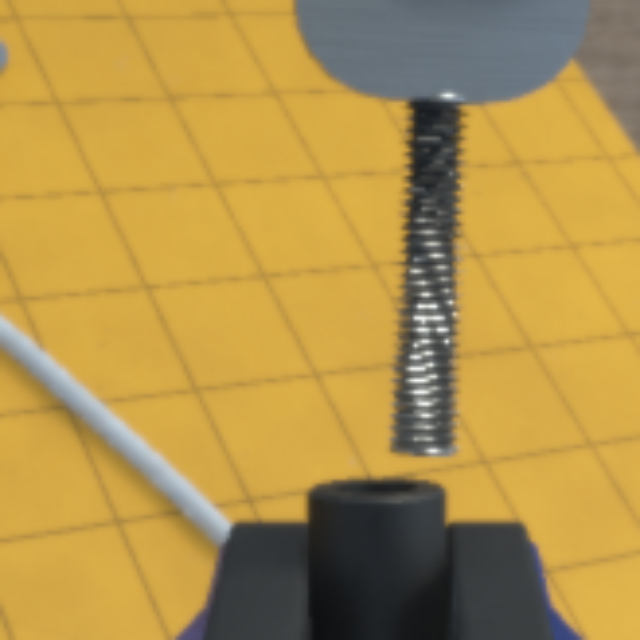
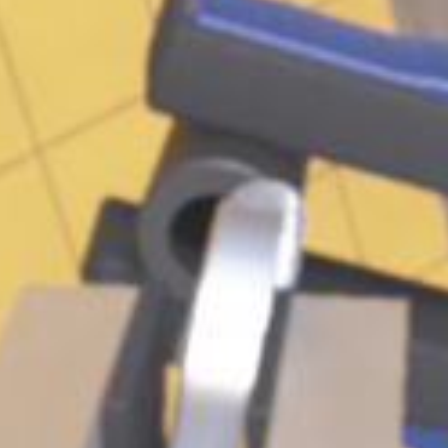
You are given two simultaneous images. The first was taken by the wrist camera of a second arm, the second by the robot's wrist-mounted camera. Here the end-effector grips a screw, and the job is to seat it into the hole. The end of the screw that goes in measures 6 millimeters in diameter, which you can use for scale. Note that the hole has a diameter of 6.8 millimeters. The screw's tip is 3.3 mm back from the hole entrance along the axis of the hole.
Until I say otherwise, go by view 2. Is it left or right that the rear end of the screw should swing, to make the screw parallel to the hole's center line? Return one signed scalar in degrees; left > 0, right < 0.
-1
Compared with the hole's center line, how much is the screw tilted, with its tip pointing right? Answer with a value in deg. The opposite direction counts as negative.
1
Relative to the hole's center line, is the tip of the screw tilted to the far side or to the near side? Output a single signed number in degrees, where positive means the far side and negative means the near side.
3
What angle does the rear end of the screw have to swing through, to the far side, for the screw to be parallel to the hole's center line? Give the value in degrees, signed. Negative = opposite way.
3
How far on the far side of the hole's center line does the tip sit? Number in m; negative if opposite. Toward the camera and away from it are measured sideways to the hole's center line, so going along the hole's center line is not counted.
-0.0037
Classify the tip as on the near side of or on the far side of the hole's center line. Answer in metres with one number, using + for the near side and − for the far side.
0.0037
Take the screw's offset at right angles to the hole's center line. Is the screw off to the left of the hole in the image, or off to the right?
It's off to the right.
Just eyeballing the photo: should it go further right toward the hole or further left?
It should go further left.
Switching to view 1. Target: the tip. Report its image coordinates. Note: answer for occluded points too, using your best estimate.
[423, 452]
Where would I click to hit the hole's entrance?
[376, 487]
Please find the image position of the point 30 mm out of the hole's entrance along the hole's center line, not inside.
[371, 131]
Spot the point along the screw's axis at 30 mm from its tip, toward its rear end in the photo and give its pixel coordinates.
[436, 89]
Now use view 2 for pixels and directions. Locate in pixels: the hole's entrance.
[214, 238]
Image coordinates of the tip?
[265, 218]
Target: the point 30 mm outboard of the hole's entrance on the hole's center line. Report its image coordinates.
[165, 412]
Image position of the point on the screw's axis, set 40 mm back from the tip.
[207, 433]
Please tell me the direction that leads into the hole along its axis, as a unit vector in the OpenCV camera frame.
[-0.03, -0.36, 0.93]
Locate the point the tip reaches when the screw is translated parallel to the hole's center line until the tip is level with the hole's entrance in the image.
[268, 202]
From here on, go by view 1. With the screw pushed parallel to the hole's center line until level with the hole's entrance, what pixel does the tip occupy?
[423, 492]
